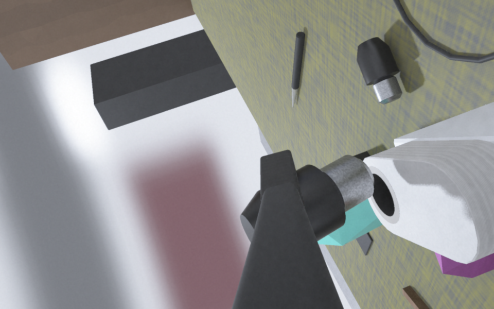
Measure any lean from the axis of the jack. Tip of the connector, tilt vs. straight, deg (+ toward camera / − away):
-8°
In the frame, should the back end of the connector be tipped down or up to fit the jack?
up
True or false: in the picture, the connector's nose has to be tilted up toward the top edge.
False
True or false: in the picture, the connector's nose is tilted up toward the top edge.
True
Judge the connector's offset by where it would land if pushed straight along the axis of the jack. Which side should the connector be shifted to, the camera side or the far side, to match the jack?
The far side, 11 mm.
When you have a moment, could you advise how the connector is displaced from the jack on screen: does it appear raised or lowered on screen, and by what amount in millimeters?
Raised, 8 mm
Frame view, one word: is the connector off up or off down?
up
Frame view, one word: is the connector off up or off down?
up
